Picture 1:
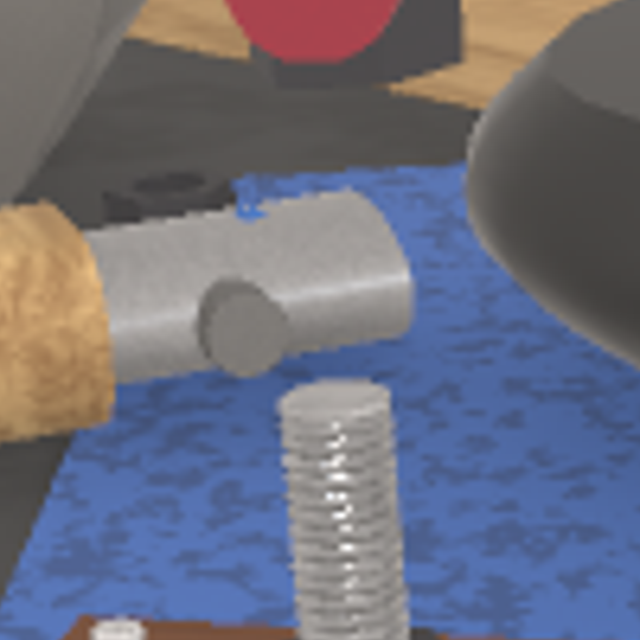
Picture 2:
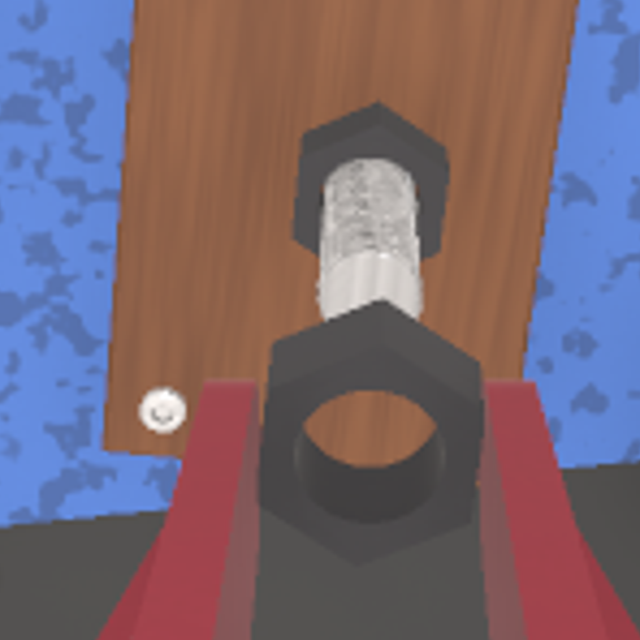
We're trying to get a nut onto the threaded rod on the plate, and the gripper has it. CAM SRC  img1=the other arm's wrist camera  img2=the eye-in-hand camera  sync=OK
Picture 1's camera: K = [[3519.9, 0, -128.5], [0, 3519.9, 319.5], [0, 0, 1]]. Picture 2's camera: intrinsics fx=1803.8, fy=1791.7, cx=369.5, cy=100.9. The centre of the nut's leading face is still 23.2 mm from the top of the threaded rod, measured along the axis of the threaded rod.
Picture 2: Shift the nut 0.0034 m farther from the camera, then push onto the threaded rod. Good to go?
Yes. It's already straight, so go ahead.
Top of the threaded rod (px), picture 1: (334, 396)
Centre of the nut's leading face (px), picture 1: (357, 65)
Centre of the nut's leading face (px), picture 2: (369, 404)
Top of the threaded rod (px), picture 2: (370, 300)
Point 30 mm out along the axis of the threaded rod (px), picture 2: (370, 508)
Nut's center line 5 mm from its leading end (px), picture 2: (369, 443)
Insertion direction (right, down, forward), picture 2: [0.00, -0.31, 0.95]
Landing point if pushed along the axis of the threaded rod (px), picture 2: (369, 258)
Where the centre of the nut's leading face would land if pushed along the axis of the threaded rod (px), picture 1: (383, 395)
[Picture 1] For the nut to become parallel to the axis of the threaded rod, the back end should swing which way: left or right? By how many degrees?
0°
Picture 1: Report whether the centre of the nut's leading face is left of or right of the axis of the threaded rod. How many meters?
Right, 0.0033 m
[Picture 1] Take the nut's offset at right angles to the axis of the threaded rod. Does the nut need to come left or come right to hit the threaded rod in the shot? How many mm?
Left, 3.3 mm
